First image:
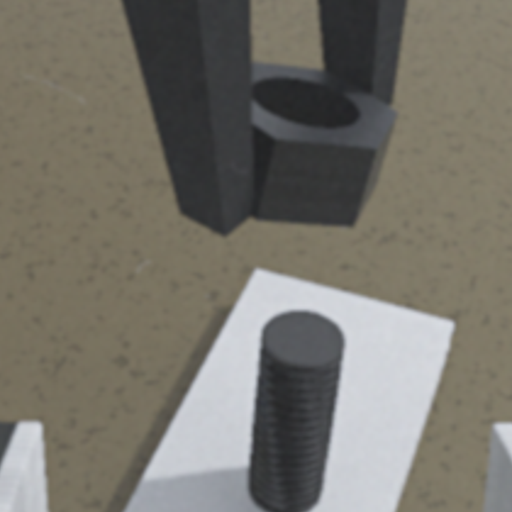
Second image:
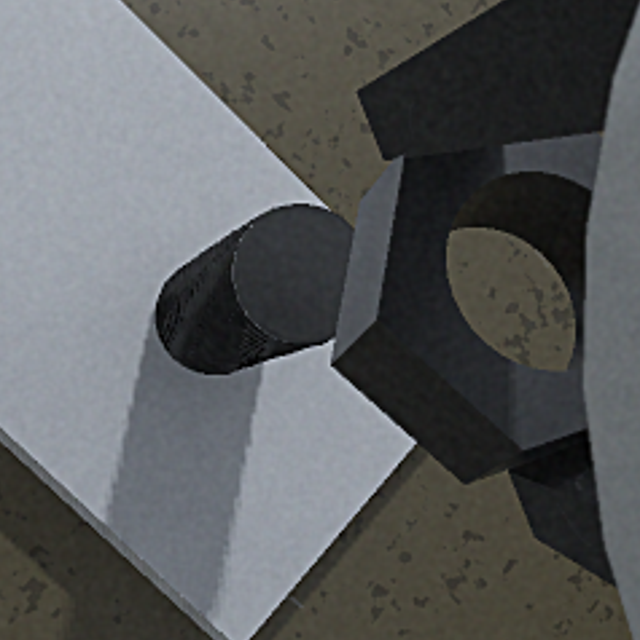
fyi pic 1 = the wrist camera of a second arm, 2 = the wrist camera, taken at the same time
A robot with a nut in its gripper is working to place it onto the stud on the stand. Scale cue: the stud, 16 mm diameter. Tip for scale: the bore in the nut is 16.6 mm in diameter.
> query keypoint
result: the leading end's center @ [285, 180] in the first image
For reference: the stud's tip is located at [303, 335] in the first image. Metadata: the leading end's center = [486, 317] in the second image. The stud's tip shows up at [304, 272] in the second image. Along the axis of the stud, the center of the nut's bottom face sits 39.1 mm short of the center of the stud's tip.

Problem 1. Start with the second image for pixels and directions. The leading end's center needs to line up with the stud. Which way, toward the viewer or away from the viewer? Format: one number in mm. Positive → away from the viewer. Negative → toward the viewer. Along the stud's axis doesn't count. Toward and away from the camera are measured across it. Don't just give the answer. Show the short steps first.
The second image: leading end at [486, 317], stud at [304, 272]
The first image: leading end at [285, 180], stud at [303, 335]
Let g be the gap along the axis, d the offset away from the second image's camera, and s the offset downward in the second image
s ≈ 10.3 mm
In the second image it looks 12.3 mm out along the axis: 0.31 g + 0.95 d - 0.09 s = 12.3
In the first image it looks 23.2 mm out along the axis: 0.74 g - 0.41 d - 0.53 s = 23.2
Solving: g = 39.3 mm, d = 1.1 mm
So: -1.1
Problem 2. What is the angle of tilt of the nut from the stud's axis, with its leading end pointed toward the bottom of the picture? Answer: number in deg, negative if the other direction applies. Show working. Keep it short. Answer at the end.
Leading end at [486, 317]
10 mm back along its center line: [529, 282]
If it were straight, that would be at [534, 304]
The difference has a component of 21.9 px toward the top of the picture
At about 12.4 px/mm, that's 21.9 / 12.4 = 1.8 mm
Its tail end leans asin(1.8 / 10) = 10° that way, so its leading end points toward the bottom of the picture
So: 10
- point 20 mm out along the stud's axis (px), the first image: [313, 248]
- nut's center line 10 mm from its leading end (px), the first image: [299, 123]
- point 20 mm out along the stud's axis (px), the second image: [363, 244]
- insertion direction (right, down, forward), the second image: [-0.41, 0.20, 0.89]
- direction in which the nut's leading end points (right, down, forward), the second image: [-0.37, 0.37, 0.85]
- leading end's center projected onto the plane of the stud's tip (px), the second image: [347, 358]
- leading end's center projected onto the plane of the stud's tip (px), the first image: [268, 365]
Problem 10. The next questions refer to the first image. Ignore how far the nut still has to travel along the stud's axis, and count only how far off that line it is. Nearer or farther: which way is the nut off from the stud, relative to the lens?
Nearer
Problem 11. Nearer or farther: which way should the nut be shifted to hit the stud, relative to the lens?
Farther
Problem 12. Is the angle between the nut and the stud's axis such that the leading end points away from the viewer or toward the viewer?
toward
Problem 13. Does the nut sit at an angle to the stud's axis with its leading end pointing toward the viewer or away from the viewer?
toward
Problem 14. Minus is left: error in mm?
-5.6 mm
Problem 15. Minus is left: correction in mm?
5.6 mm
